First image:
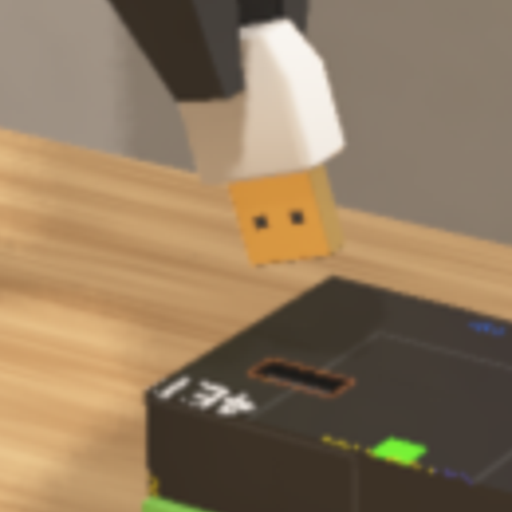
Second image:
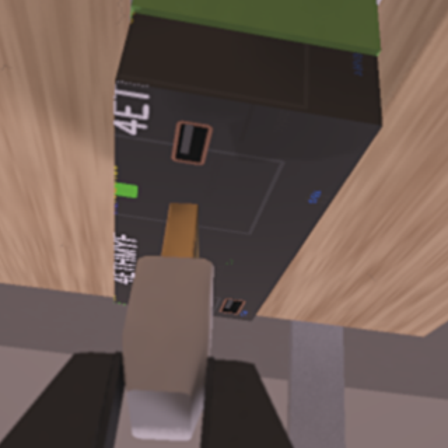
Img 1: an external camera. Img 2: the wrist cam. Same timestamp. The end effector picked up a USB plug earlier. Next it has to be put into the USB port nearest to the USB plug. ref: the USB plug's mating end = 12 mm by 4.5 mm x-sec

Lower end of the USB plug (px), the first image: (298, 256)
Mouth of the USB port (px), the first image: (301, 377)
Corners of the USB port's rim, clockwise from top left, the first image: (249, 373), (271, 360), (352, 381), (331, 396)
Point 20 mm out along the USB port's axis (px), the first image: (299, 235)
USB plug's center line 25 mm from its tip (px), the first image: (246, 69)
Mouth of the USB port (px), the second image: (191, 143)
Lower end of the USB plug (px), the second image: (185, 228)
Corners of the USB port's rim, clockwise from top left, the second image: (180, 122), (209, 127), (200, 163), (174, 159)
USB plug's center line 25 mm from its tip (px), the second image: (165, 379)
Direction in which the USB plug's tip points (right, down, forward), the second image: [0.03, -0.60, 0.80]
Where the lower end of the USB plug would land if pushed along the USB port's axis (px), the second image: (197, 142)
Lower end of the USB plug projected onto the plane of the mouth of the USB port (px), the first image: (299, 373)
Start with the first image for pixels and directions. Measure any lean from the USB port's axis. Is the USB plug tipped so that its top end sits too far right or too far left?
left
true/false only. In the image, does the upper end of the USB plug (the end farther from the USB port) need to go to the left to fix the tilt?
false
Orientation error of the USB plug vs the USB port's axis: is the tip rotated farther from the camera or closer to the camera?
Closer
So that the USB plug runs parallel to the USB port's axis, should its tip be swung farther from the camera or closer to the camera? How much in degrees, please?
Farther, 10°
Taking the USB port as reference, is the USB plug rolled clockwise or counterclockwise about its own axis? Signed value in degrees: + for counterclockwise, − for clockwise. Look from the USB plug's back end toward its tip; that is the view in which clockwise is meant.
8
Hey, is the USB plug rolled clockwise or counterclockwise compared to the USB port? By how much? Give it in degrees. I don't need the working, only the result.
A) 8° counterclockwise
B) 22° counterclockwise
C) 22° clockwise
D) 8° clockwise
A
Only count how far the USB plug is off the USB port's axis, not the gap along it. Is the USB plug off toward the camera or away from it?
away
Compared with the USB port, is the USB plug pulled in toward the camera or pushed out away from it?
Pushed out
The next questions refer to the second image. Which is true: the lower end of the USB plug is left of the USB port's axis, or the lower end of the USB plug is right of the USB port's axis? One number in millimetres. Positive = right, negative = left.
1.1
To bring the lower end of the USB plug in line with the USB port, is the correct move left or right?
Left
